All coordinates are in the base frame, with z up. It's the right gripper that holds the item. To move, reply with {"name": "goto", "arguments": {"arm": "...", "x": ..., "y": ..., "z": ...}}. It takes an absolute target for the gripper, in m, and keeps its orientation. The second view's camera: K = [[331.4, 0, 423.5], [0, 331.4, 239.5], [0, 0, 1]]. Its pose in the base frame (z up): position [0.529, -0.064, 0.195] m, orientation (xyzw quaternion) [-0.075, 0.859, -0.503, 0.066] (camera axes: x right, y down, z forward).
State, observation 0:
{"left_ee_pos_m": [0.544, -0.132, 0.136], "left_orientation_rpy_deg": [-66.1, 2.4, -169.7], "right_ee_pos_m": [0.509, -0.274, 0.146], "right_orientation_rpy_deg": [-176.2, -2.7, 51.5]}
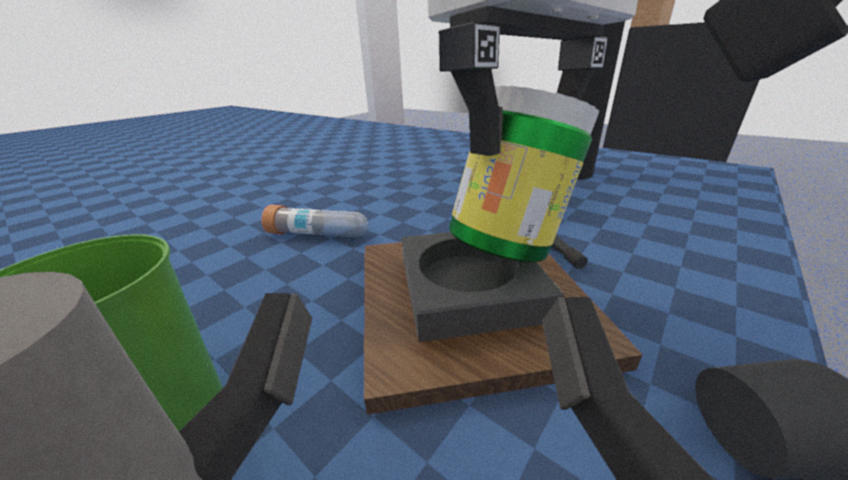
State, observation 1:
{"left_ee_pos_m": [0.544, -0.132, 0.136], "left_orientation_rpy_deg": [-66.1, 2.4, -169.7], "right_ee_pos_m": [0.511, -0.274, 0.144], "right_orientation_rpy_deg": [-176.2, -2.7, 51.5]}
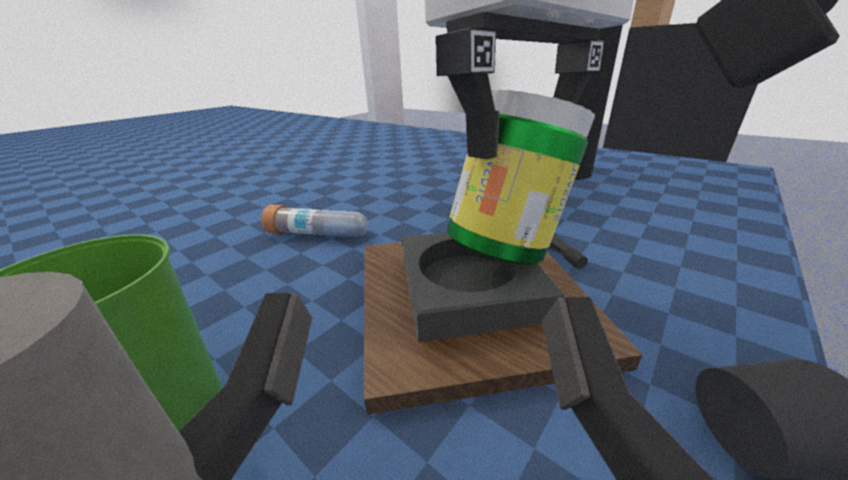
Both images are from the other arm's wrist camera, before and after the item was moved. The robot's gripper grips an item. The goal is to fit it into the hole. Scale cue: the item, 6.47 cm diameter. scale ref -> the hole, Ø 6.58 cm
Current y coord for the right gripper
-0.274 m
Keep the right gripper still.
{"name": "goto", "arguments": {"arm": "right", "x": 0.511, "y": -0.274, "z": 0.144}}
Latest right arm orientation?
[-176.2, -2.7, 51.5]
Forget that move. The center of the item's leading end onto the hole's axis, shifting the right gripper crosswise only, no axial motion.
{"name": "goto", "arguments": {"arm": "right", "x": 0.527, "y": -0.270, "z": 0.144}}
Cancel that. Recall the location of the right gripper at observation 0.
[0.509, -0.274, 0.146]
